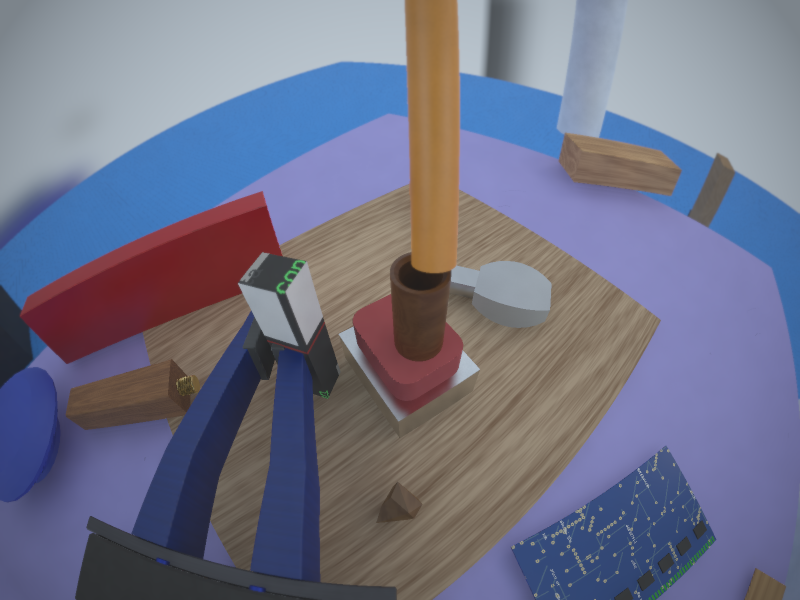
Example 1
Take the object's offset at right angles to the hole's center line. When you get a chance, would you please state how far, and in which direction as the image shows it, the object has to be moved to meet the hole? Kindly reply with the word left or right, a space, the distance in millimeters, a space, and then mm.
left 4 mm
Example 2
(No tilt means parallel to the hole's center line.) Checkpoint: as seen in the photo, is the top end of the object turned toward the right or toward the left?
left
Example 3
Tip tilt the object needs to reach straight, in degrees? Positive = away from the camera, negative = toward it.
+17.5°
